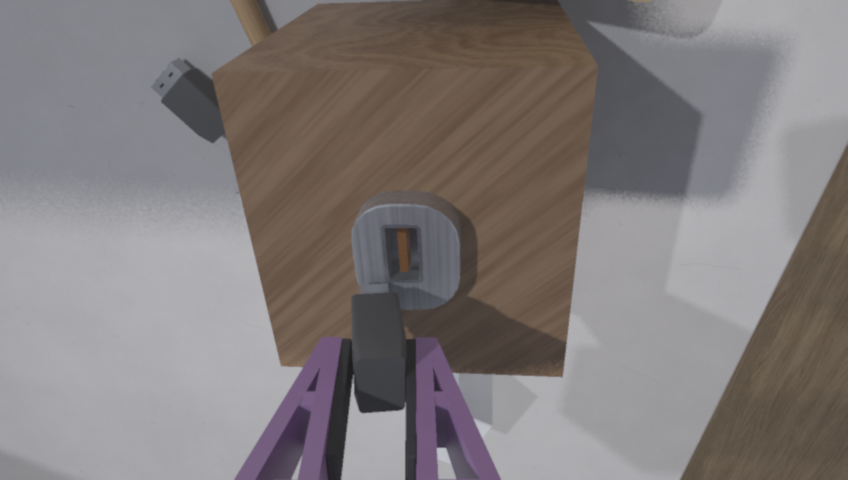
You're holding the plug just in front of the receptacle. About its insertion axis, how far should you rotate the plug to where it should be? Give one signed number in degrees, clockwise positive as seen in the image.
-4°

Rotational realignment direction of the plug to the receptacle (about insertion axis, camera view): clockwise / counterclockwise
counterclockwise

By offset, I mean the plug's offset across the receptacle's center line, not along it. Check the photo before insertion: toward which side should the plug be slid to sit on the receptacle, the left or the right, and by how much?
The right, 3.4 mm

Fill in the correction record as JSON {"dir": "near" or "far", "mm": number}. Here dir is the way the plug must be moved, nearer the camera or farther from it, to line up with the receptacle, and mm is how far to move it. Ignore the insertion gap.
{"dir": "near", "mm": 16.2}

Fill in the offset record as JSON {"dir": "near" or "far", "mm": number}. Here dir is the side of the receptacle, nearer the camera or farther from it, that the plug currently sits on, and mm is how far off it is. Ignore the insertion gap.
{"dir": "far", "mm": 16.2}

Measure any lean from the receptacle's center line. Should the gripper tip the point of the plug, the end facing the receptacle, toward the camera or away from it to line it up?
Toward the camera

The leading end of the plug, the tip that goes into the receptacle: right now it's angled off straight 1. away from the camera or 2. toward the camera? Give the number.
1

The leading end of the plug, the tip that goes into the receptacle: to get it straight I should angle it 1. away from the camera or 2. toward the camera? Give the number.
2

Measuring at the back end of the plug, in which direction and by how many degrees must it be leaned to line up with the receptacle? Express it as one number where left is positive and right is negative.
+11°
